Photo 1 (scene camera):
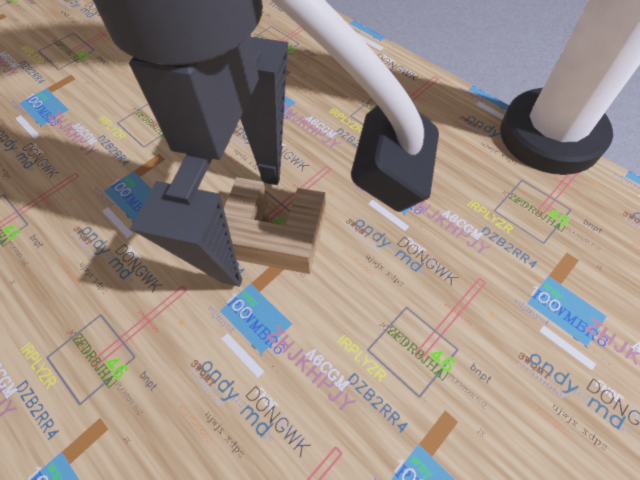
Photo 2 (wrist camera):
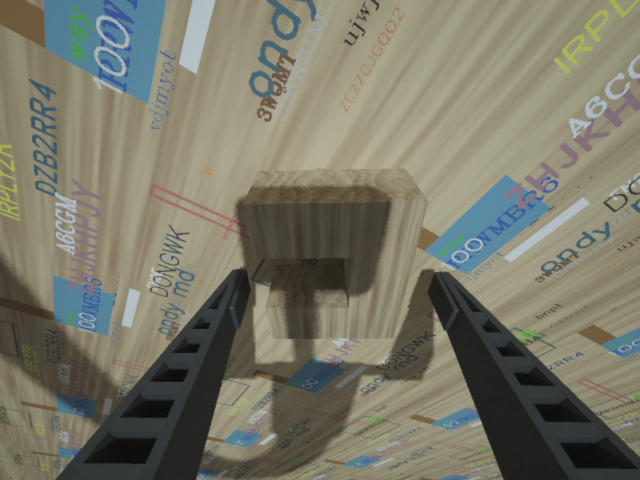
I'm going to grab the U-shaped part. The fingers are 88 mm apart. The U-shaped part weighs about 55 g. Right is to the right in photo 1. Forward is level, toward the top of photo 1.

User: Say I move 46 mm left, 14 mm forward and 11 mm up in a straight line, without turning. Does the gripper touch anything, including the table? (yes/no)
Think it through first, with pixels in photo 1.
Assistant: Path of the gripper's tip: [253, 227] to [194, 206]
Height above the table: 11 mm to 22 mm
Nothing is in the way.
Answer: no
